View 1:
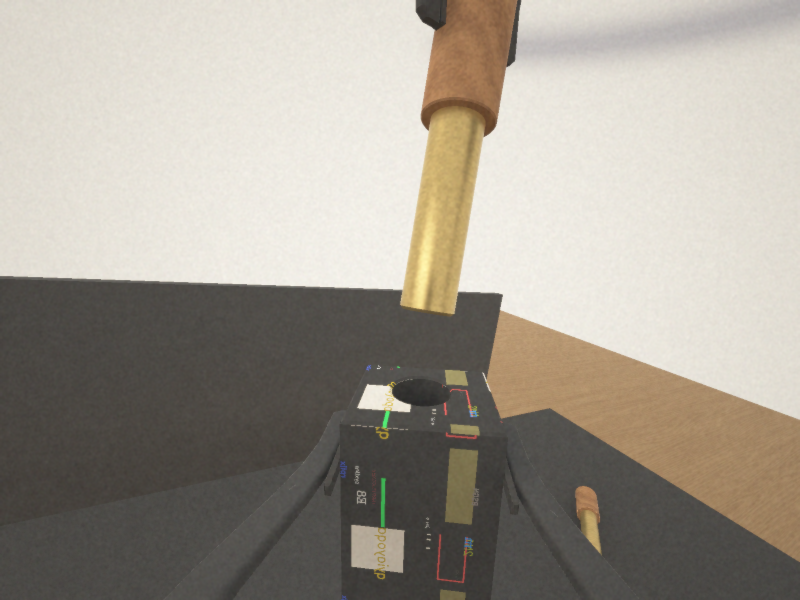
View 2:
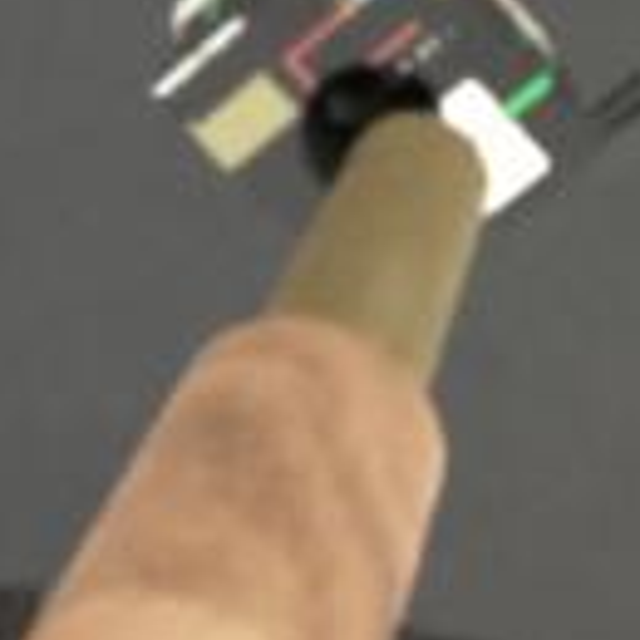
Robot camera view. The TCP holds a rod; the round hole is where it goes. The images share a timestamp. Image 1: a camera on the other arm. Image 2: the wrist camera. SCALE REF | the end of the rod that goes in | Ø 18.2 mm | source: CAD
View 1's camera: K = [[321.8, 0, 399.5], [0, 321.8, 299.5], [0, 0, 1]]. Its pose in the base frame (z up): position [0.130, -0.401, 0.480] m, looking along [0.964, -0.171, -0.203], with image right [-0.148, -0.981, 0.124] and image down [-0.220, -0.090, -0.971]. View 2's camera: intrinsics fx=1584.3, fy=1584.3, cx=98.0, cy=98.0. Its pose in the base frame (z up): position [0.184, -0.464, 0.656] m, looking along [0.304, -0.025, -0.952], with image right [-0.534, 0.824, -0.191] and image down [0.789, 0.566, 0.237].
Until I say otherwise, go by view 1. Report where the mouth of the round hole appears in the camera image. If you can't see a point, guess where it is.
(421, 389)
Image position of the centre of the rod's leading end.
(426, 312)
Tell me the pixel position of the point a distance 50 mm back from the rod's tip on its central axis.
(450, 163)
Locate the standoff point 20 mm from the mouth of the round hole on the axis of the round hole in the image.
(423, 338)
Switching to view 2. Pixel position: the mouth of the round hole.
(373, 133)
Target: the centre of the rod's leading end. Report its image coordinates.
(421, 175)
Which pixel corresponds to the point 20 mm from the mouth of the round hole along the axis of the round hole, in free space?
(379, 180)
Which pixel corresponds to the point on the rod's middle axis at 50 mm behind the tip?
(338, 364)
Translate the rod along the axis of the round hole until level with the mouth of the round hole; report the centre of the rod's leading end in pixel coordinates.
(405, 101)
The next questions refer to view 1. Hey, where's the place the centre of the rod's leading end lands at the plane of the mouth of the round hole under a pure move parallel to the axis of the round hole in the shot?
(422, 398)
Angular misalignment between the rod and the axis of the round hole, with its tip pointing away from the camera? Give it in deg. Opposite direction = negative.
-12
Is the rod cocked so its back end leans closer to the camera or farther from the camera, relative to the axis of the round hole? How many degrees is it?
farther, 12°
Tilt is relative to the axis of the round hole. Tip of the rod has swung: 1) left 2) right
1
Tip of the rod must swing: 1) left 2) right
2
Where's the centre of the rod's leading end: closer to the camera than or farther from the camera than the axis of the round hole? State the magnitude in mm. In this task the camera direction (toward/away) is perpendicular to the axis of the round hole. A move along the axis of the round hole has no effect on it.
closer, 6.8 mm
